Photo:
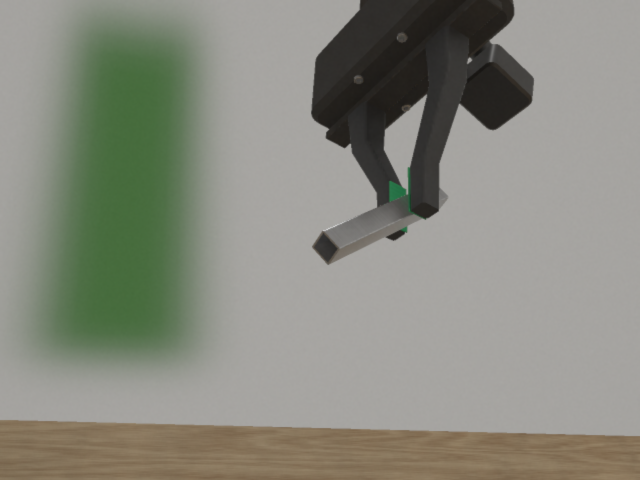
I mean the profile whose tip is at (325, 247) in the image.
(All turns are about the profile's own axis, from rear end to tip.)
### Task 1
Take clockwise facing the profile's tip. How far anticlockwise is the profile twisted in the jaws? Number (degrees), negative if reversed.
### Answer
15
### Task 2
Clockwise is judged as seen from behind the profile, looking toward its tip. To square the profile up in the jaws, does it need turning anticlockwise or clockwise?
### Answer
Anticlockwise
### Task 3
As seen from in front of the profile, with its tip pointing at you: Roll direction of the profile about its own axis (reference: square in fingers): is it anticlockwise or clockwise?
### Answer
Anticlockwise
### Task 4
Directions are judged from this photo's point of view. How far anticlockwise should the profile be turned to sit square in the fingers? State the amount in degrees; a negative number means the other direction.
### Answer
-15
